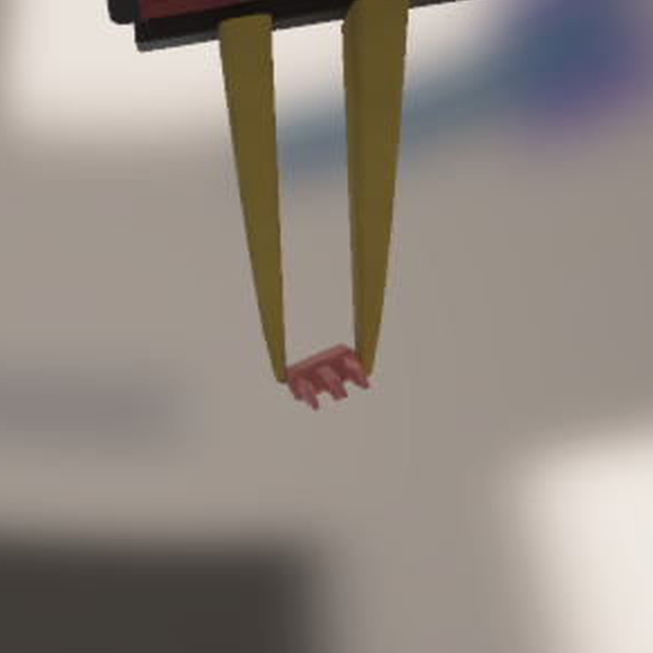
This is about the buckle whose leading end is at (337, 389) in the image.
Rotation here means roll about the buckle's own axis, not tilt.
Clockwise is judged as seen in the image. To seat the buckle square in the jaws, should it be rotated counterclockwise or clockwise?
clockwise

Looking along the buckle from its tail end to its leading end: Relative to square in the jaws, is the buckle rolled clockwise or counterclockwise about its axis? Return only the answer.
clockwise

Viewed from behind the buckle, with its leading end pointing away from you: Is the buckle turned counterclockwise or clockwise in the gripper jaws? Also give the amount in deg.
clockwise, 21 degrees

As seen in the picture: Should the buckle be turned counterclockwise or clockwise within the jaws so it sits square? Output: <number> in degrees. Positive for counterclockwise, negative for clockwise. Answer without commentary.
-21
